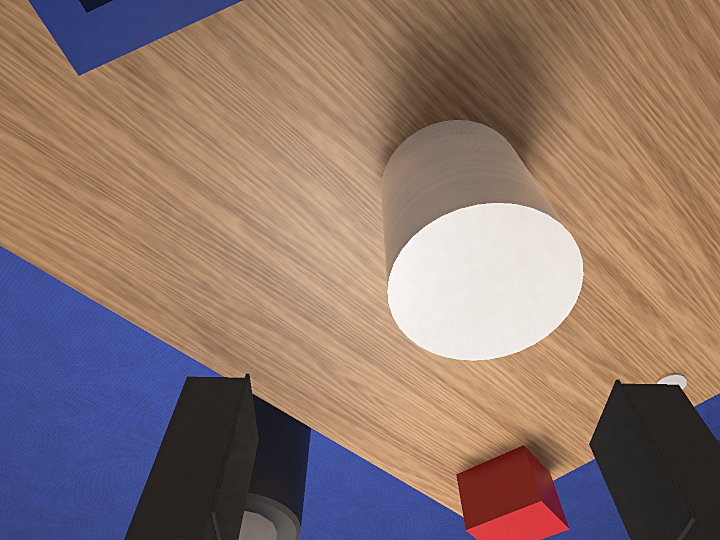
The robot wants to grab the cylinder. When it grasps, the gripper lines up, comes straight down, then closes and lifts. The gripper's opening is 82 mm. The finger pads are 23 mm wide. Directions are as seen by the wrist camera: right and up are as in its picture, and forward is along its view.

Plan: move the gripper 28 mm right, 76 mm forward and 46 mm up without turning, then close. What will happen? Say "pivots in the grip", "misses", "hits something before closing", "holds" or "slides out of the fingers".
holds

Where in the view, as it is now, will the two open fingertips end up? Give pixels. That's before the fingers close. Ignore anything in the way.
(367, 233) and (580, 237)

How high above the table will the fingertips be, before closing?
57 mm

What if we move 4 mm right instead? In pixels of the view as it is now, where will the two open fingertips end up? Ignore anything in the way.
(271, 407) and (618, 413)

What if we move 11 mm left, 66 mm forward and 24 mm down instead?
(262, 426) and (486, 429)

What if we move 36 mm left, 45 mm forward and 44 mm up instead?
(170, 234) and (424, 238)

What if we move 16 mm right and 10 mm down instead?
(323, 452) and (670, 457)

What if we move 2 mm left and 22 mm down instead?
(248, 503) and (595, 508)

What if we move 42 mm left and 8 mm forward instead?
(93, 399) and (419, 404)

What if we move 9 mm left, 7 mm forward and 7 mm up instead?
(225, 370) and (553, 375)
